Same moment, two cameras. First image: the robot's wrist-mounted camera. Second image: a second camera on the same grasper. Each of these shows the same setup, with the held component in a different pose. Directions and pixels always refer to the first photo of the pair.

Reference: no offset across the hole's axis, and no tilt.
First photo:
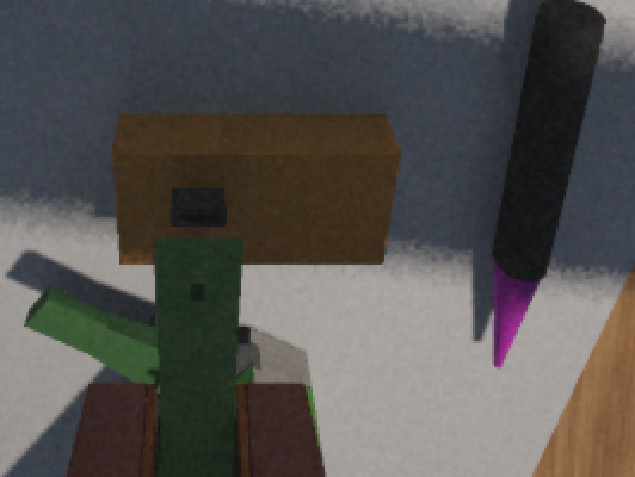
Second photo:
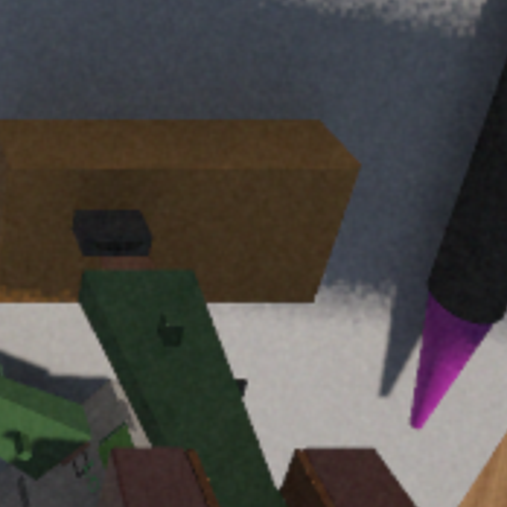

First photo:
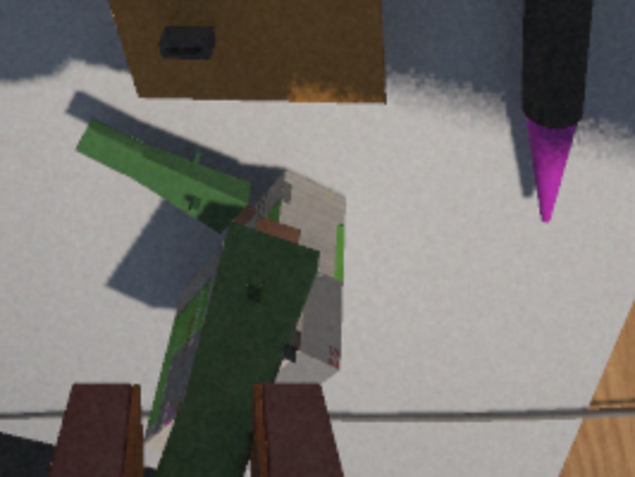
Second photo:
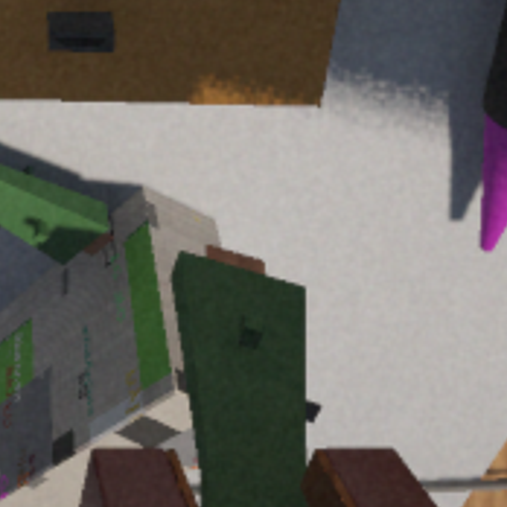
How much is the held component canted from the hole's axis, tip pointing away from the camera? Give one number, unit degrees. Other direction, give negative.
1
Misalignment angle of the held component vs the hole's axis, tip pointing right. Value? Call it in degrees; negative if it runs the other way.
9
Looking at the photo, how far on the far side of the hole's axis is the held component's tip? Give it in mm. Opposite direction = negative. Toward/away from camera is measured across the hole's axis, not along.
16.1
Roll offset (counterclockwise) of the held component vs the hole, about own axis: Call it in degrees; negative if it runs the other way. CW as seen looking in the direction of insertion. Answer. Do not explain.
-10
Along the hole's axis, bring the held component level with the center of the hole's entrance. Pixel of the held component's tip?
(292, 128)

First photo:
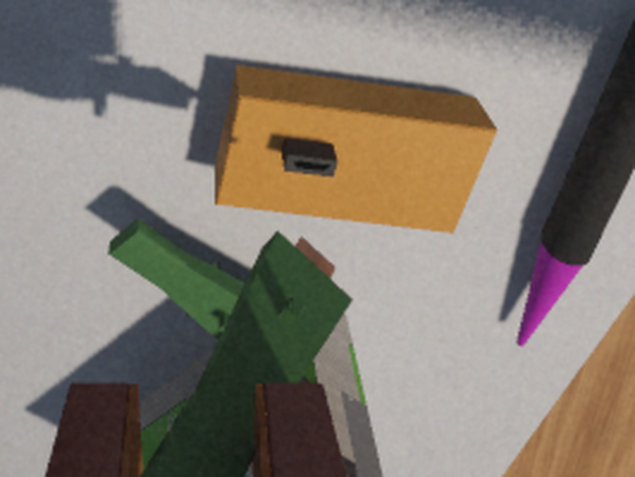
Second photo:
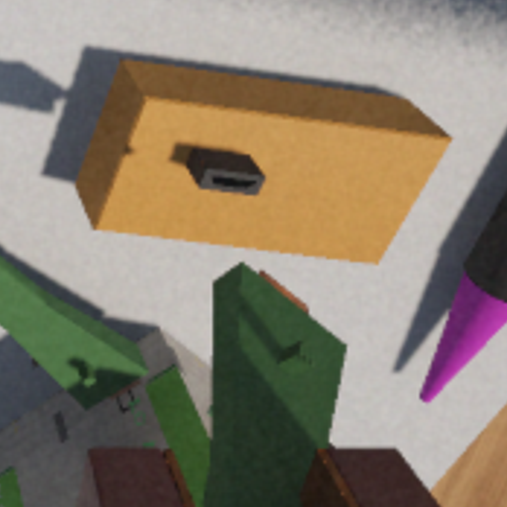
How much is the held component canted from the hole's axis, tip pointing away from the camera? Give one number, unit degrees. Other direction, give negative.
8
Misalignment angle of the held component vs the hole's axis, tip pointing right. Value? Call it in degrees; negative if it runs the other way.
31
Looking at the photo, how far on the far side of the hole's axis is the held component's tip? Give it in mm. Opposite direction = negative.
2.2
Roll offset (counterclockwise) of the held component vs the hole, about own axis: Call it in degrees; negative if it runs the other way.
-18
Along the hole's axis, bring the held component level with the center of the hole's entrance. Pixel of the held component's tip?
(300, 175)

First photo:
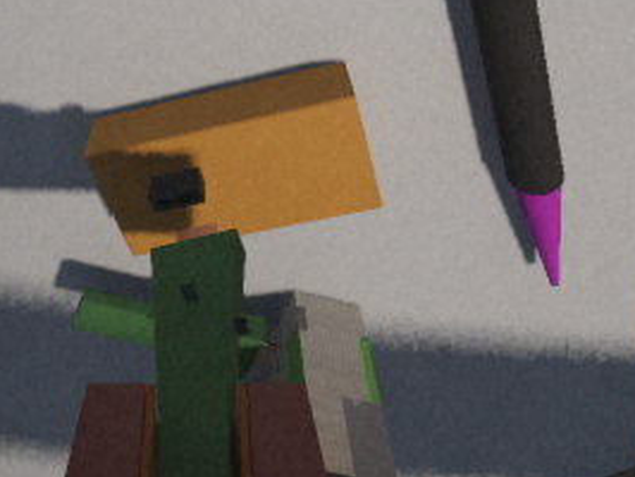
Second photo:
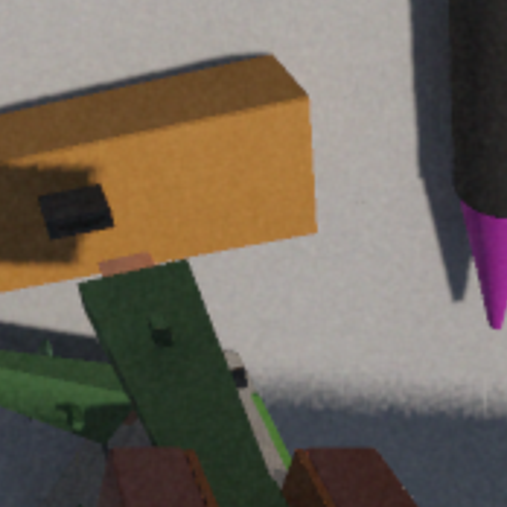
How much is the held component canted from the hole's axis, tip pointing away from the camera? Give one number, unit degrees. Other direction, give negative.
2
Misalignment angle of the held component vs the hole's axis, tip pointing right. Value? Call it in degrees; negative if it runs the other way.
-1
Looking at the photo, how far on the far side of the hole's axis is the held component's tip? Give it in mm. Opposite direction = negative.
-0.8
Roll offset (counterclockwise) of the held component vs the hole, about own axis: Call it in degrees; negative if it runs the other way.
1
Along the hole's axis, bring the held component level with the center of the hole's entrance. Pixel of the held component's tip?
(199, 199)

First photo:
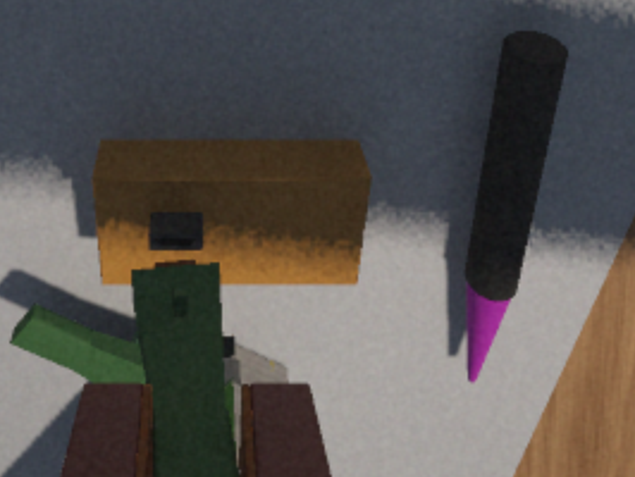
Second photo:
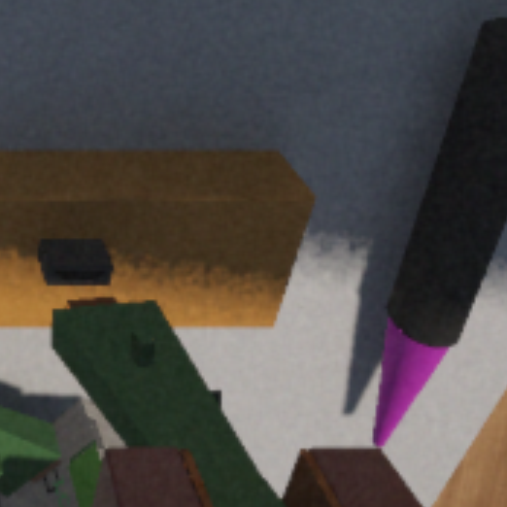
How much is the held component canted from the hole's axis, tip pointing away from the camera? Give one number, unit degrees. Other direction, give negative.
14
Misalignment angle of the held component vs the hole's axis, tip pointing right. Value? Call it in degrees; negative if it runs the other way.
-6
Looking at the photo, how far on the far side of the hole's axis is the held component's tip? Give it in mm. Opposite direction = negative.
0.0
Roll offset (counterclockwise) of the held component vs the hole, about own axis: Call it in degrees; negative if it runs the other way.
0
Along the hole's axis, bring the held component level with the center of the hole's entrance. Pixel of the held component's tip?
(175, 242)
